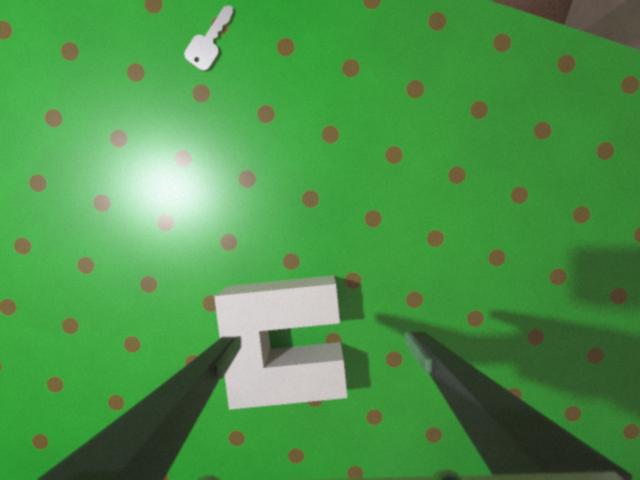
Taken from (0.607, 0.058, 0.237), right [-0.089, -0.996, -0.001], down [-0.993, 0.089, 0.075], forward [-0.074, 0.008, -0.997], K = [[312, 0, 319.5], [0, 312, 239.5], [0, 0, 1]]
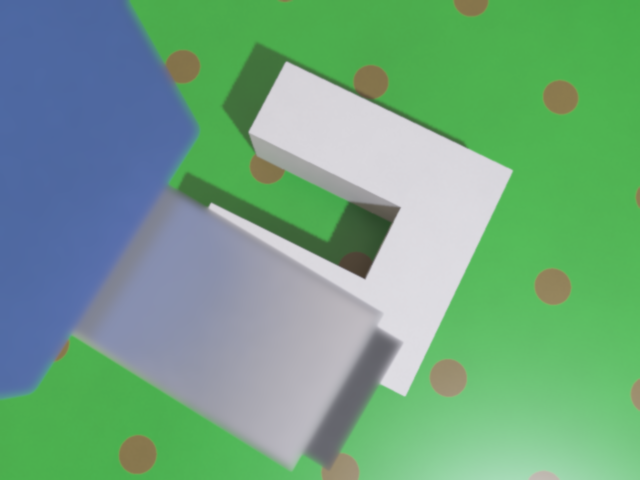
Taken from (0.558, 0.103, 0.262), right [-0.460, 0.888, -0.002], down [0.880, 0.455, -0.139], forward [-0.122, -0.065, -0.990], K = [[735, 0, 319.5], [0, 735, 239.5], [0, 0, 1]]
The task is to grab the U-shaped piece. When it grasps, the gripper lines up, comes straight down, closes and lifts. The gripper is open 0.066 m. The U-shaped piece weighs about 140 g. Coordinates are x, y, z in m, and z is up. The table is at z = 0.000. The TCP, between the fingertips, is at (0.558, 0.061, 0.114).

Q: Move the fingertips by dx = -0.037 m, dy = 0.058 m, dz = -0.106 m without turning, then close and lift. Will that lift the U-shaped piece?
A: Yes.

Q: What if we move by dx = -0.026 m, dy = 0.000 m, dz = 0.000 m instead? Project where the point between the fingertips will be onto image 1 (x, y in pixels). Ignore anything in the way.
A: (329, 399)

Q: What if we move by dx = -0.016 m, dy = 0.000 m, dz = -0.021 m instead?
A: (326, 355)
